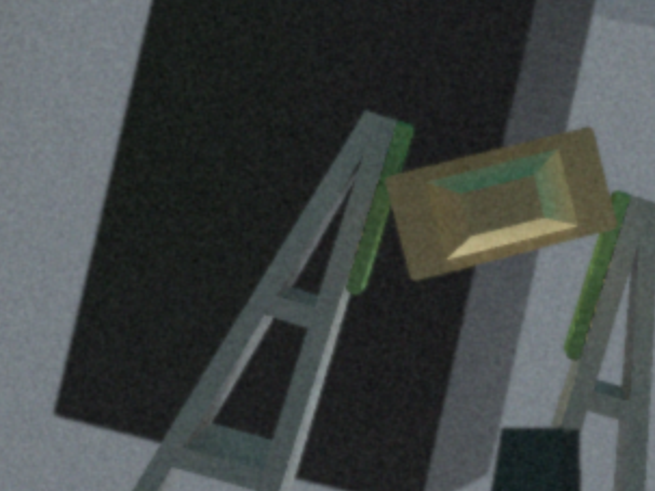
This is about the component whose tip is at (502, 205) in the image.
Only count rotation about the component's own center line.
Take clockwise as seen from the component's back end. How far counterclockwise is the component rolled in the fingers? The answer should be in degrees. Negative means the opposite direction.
-32
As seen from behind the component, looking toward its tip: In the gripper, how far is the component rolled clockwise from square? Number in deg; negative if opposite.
32
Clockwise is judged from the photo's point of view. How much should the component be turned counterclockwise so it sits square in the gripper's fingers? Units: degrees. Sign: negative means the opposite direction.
-32
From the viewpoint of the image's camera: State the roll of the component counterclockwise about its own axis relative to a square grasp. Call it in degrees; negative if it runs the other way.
32
